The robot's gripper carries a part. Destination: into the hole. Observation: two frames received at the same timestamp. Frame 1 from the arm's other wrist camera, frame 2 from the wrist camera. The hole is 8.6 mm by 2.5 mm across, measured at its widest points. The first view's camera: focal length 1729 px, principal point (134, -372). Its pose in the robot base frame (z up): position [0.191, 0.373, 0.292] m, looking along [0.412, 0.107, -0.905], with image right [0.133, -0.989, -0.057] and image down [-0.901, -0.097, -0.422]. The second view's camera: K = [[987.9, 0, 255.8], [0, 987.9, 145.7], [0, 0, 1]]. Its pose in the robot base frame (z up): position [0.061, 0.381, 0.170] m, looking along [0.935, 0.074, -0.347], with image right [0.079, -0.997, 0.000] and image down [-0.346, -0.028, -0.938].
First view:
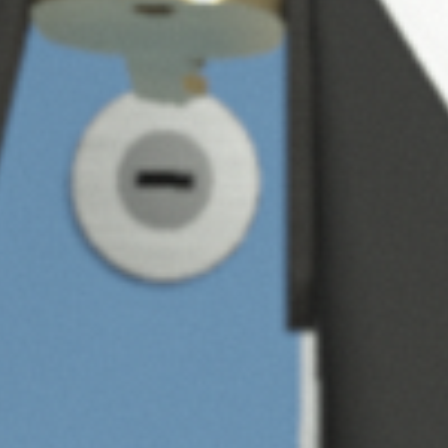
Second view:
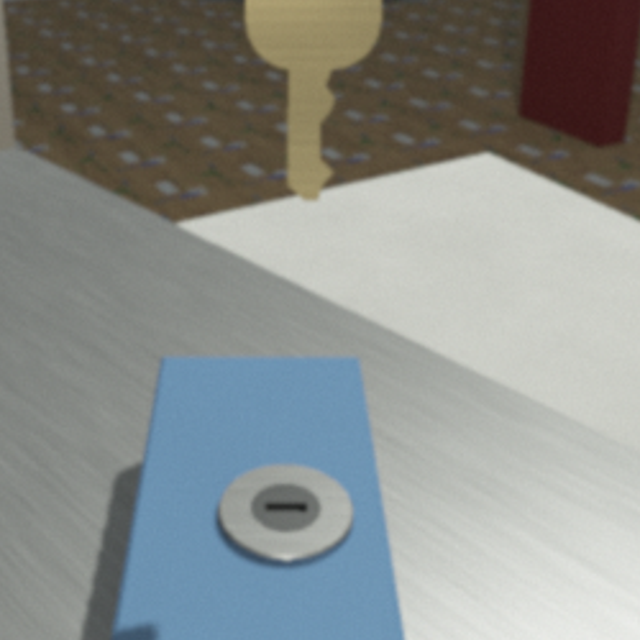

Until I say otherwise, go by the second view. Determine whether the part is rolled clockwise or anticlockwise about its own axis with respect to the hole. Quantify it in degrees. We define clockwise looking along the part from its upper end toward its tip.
0°
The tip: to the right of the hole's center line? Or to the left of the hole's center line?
Right
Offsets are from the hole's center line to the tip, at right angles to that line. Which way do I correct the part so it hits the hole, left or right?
left
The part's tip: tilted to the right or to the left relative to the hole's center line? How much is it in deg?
Right, 1°
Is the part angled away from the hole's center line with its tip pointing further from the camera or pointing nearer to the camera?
Nearer
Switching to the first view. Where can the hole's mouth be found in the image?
(165, 179)
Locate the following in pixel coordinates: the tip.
(174, 96)
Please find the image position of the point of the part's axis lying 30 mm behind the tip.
(161, 26)
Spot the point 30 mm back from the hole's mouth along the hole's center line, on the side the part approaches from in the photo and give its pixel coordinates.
(155, 148)
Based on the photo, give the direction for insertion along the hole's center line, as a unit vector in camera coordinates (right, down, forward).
[0.06, 0.42, 0.90]
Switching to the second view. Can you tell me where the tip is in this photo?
(311, 198)
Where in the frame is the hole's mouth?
(285, 507)
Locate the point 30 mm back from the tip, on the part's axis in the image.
(312, 33)
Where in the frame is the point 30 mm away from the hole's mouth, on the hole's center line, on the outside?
(287, 380)
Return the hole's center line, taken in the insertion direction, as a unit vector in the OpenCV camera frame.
[0.00, 0.94, 0.35]
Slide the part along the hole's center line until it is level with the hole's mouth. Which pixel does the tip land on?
(304, 506)
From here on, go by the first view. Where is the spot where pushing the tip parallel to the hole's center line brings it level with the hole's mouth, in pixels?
(191, 179)
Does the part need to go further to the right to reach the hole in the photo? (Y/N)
N
